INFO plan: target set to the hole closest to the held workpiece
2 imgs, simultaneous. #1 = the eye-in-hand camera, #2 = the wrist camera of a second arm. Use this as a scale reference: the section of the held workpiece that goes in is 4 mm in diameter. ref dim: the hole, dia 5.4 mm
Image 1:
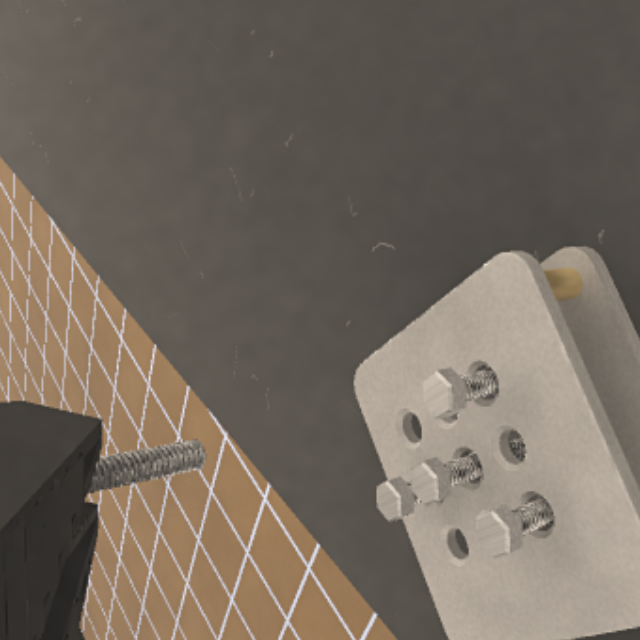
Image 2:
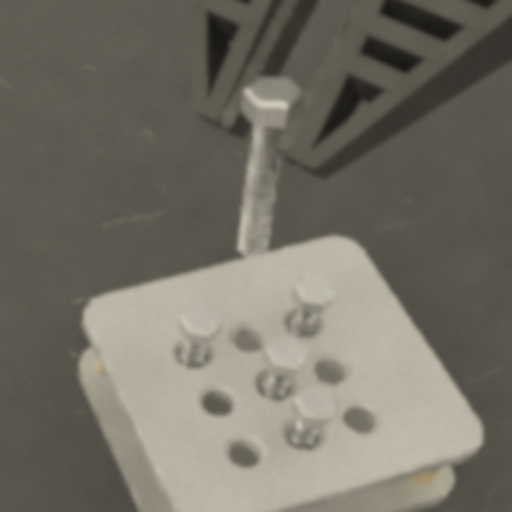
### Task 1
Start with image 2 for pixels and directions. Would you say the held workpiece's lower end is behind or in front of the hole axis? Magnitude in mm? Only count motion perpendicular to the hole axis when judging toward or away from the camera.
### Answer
3 mm in front

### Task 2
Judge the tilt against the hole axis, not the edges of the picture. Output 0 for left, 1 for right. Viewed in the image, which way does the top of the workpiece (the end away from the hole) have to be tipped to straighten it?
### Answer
1

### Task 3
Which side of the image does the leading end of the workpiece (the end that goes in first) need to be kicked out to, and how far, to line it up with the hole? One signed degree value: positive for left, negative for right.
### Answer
6.1°

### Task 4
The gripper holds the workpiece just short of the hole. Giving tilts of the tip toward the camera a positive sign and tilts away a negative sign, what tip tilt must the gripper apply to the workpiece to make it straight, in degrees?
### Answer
-7.0°
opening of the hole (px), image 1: (443, 407)
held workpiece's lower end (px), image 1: (197, 454)
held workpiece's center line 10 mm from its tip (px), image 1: (119, 470)
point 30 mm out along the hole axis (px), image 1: (274, 453)
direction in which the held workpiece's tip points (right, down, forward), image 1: [0.60, -0.09, 0.80]
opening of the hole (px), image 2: (218, 400)
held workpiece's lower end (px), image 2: (252, 248)
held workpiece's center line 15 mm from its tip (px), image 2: (265, 153)
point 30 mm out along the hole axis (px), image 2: (252, 279)
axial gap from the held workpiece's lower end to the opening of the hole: 39 mm
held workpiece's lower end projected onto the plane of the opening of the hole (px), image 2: (207, 413)
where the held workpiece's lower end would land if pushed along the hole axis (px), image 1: (430, 395)
